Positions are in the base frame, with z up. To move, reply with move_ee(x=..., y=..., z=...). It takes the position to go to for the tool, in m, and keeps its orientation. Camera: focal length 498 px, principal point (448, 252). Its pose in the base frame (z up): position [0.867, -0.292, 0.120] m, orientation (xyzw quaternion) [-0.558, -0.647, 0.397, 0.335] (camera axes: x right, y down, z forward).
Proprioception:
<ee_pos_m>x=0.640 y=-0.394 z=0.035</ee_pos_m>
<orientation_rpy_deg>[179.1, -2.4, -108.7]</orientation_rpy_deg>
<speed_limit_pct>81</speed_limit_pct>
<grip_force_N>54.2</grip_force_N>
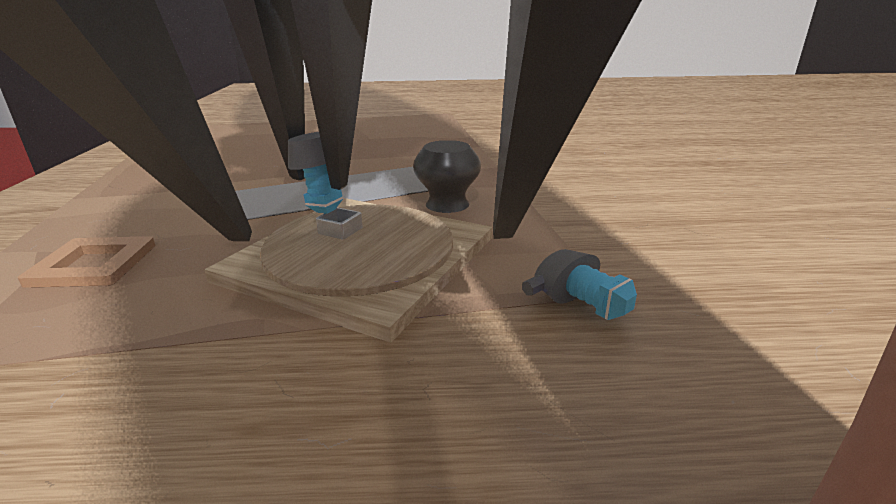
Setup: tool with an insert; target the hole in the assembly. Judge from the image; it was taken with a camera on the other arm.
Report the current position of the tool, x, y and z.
x=0.640 y=-0.394 z=0.035
